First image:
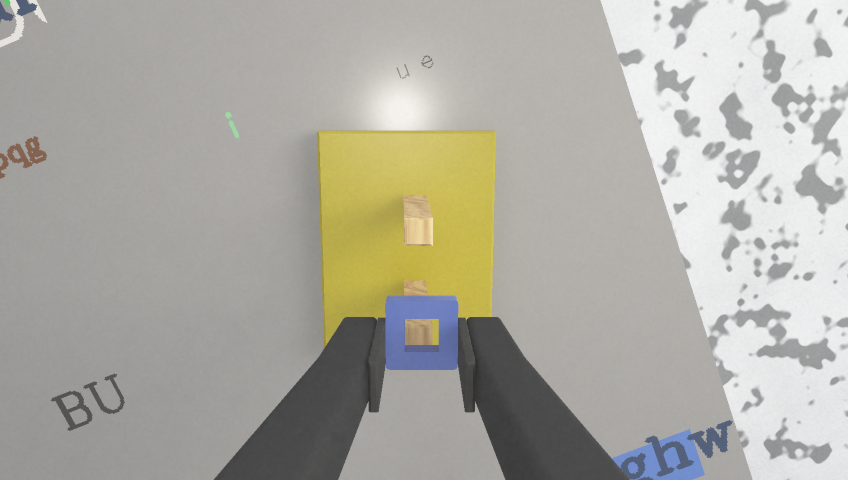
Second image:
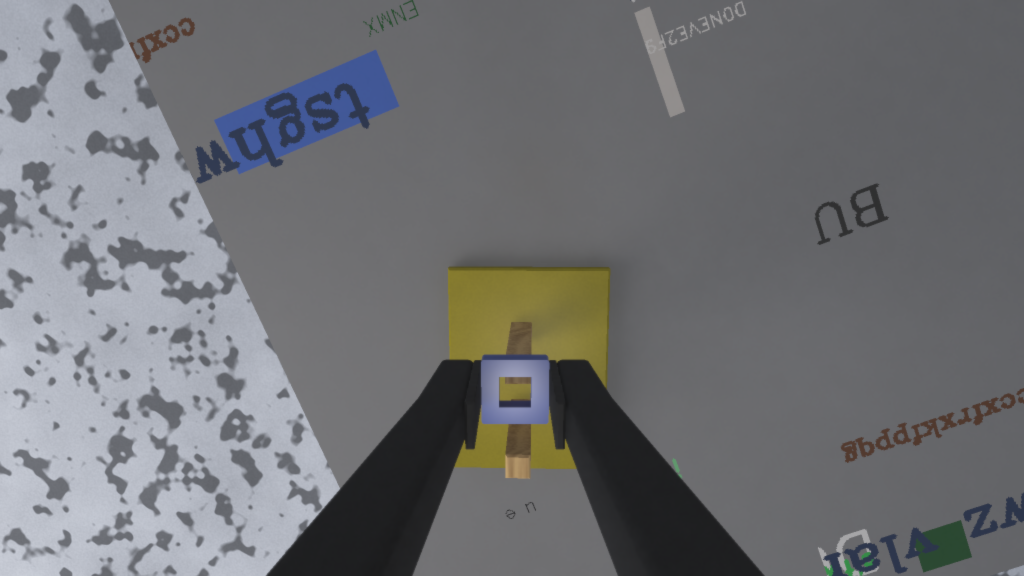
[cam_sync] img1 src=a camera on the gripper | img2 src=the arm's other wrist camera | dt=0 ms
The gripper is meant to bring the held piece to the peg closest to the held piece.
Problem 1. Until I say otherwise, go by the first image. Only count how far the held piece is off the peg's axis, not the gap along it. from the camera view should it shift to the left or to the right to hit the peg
to the left
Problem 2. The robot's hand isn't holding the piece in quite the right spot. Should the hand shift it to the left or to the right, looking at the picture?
It should shift it to the left.
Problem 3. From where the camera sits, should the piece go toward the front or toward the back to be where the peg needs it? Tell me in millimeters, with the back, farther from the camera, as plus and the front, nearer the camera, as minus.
+3.1 mm
